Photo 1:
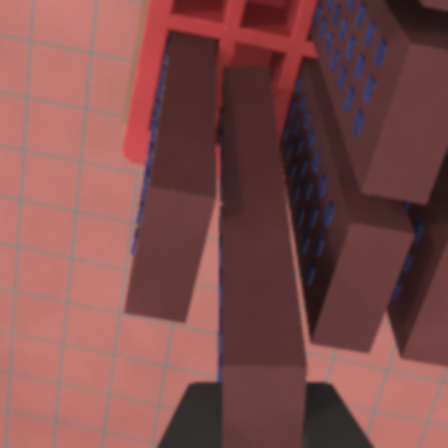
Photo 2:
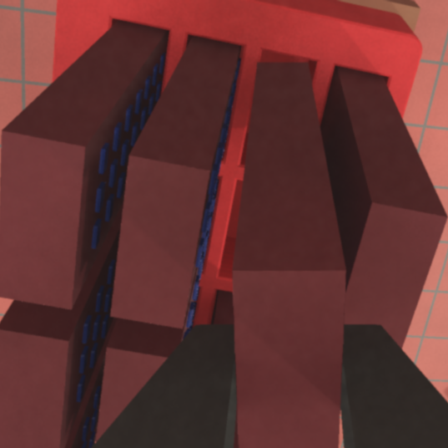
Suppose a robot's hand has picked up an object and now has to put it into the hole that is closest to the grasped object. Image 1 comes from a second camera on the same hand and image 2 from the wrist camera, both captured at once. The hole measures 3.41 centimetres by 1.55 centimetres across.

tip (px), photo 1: [245, 115]
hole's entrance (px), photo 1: [249, 99]
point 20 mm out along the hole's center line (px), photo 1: [251, 128]
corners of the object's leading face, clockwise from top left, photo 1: [222, 66], [269, 66], [266, 162], [222, 161]
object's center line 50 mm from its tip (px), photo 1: [250, 211]
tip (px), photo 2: [282, 121]
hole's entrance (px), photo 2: [277, 115]
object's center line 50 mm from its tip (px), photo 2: [284, 189]
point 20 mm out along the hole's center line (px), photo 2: [276, 139]
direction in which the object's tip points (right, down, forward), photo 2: [-0.01, -0.43, 0.90]
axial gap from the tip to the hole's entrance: 8.9 mm
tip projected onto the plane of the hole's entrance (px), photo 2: [282, 111]
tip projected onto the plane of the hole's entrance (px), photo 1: [244, 103]

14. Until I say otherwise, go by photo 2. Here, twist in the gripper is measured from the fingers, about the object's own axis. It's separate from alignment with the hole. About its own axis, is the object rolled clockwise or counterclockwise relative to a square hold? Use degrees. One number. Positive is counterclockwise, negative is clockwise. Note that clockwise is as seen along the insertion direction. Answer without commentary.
0

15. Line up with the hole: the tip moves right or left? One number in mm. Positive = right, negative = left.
-1.5

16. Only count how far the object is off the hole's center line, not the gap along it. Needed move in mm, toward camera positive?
-1.2 mm

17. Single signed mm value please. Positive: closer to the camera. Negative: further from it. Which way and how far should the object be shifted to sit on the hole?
-1.2

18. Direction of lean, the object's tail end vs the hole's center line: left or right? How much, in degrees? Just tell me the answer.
0 deg

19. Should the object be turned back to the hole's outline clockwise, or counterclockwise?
clockwise

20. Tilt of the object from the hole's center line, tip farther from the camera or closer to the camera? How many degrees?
farther, 2 deg

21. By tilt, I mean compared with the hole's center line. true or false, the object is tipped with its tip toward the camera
false

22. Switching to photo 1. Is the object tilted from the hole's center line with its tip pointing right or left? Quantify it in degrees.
right, 1 deg
